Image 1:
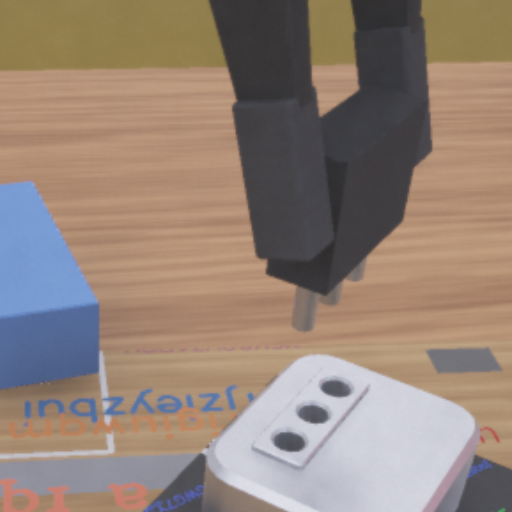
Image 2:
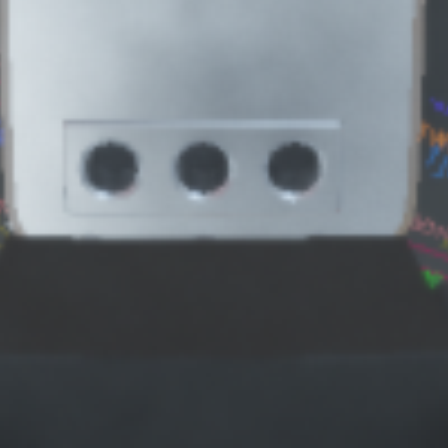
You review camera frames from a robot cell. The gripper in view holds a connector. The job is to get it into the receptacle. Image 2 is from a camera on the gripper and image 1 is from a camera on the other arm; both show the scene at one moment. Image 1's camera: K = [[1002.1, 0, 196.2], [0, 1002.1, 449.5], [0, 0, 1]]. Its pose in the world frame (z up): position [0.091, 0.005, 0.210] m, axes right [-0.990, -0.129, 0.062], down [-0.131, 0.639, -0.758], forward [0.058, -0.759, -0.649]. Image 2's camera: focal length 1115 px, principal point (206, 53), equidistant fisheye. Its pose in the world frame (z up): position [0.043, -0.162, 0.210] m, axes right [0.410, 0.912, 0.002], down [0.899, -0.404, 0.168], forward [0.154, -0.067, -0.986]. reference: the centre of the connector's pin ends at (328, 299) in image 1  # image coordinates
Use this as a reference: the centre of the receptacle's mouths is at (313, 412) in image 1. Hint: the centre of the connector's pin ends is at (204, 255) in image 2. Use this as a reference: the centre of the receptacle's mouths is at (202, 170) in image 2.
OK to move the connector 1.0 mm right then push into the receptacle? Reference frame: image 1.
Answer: Yes. It's already straight, so go ahead.

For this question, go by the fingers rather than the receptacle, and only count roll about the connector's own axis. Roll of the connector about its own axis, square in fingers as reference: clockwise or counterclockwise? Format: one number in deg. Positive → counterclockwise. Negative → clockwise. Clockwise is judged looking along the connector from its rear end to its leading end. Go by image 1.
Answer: 0.0

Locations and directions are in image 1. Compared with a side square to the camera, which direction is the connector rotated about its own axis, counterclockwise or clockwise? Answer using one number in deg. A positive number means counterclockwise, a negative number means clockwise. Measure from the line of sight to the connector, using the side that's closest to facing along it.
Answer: -20.9
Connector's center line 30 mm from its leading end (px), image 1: (351, 164)
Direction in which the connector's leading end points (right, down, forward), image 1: [-0.06, 0.76, 0.65]
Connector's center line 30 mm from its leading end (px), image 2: (206, 383)
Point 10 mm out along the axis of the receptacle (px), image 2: (202, 192)
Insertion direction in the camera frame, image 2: [0.00, -0.17, 0.99]
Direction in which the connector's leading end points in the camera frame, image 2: [0.00, -0.17, 0.99]
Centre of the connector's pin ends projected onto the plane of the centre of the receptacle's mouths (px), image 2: (204, 177)
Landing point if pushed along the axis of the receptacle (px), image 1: (309, 410)
